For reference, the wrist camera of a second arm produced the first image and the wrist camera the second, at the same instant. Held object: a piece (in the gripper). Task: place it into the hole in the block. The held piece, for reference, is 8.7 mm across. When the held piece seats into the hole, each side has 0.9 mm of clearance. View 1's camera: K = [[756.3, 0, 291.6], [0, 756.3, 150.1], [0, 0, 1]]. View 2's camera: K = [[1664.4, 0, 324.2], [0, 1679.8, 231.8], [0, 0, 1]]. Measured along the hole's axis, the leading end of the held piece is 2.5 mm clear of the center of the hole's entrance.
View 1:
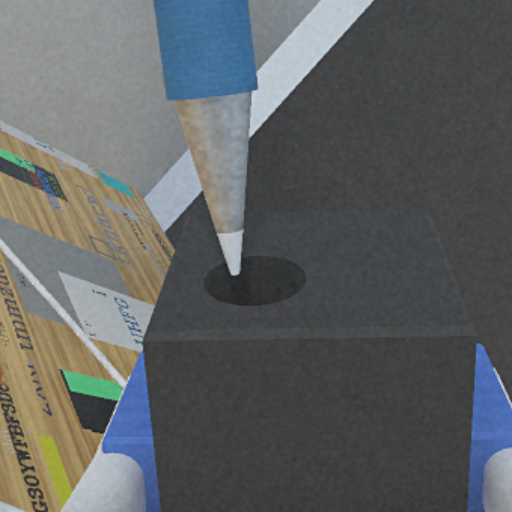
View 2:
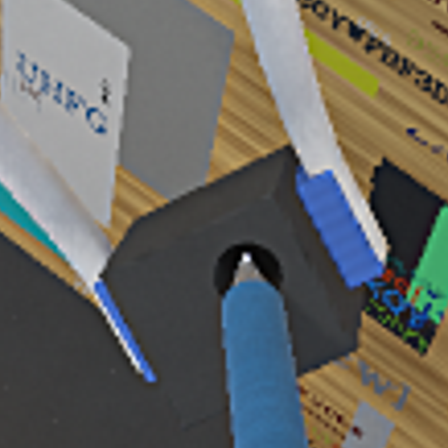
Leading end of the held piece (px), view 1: (235,273)
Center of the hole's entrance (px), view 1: (254,279)
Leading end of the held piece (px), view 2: (245,257)
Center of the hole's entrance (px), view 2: (247,276)
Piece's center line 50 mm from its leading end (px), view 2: (268,423)
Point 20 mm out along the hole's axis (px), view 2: (233,319)
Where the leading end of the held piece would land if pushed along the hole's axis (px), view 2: (247,253)
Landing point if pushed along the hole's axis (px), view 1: (236,296)

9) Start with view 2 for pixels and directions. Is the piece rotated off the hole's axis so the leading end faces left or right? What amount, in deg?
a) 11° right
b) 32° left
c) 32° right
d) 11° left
d

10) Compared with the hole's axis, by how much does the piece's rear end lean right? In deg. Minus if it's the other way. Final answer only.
11

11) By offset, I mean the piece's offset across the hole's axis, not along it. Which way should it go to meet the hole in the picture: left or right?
Right

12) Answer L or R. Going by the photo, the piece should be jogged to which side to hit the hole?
R

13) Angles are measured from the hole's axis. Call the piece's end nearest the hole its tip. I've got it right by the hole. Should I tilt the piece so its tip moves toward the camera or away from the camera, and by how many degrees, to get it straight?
Tip away from the camera, 4°

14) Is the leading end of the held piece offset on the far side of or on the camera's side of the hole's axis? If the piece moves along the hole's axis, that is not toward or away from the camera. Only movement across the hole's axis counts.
Camera's side

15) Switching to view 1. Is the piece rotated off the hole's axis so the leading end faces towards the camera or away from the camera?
Towards
